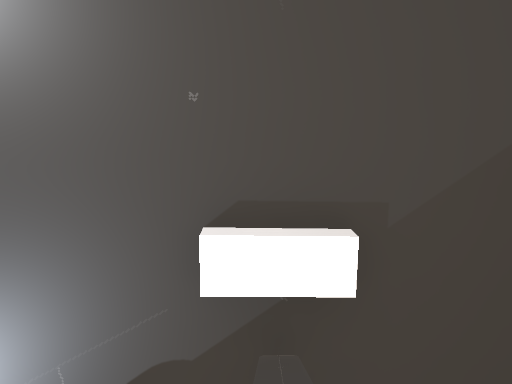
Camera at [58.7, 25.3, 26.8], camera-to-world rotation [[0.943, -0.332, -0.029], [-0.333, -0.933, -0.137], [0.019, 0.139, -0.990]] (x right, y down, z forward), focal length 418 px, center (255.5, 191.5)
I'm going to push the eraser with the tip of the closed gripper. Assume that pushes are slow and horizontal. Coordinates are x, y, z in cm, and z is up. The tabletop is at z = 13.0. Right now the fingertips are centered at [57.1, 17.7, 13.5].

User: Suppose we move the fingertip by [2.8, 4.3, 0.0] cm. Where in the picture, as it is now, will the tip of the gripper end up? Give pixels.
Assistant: [315, 217]

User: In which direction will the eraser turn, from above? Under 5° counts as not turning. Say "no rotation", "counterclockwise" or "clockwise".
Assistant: counterclockwise

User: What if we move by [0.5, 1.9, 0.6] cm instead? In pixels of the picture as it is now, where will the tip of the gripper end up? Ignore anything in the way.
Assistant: [276, 312]

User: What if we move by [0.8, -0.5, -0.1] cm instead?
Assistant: [304, 365]

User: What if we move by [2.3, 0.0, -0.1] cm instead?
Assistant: [342, 337]

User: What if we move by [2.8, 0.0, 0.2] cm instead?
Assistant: [357, 336]
